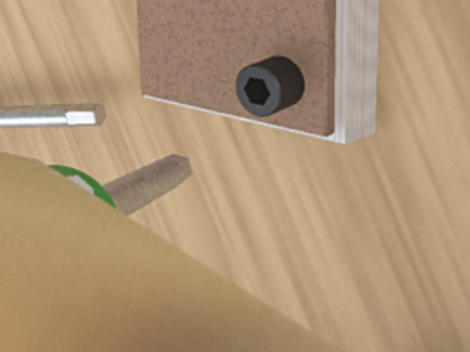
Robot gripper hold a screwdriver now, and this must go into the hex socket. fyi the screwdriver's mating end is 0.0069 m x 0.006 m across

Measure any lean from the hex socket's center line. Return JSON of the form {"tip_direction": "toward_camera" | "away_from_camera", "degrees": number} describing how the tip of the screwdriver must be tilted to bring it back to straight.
{"tip_direction": "toward_camera", "degrees": 31}
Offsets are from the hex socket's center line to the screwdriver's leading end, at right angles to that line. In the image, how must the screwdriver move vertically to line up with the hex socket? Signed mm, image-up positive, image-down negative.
+9.0 mm
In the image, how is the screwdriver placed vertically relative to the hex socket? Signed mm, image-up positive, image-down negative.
-9.0 mm
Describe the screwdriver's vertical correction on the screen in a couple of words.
Move it up
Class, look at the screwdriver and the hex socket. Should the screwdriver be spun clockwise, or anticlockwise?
anticlockwise
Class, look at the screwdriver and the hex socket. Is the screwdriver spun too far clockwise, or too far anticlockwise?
clockwise
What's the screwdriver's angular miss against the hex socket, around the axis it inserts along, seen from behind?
10 degrees clockwise
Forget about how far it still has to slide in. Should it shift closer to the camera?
Yes
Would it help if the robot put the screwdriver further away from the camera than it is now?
No
